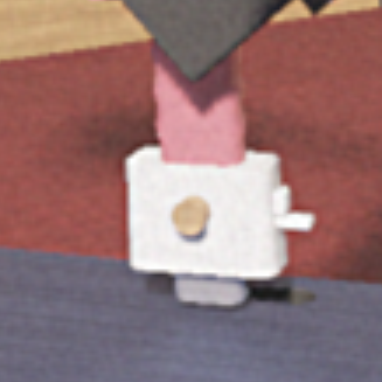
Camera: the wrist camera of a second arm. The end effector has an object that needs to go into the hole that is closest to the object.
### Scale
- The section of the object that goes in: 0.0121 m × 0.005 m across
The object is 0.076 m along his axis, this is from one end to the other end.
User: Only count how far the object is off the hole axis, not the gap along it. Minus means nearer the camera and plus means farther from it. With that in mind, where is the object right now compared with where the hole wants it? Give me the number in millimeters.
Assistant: -6 mm

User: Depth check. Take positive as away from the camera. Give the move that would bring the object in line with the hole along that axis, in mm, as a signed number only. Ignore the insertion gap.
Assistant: +6

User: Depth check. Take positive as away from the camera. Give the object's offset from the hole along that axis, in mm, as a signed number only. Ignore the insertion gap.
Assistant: -6

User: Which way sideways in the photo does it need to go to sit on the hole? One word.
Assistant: right
